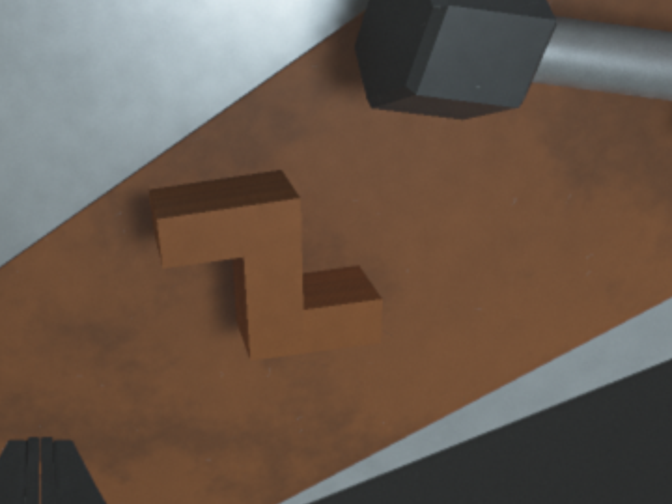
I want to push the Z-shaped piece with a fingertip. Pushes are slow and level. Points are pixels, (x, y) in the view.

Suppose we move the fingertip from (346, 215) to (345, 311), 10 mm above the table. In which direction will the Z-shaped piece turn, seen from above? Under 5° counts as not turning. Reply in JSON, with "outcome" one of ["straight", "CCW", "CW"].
{"outcome": "CW"}
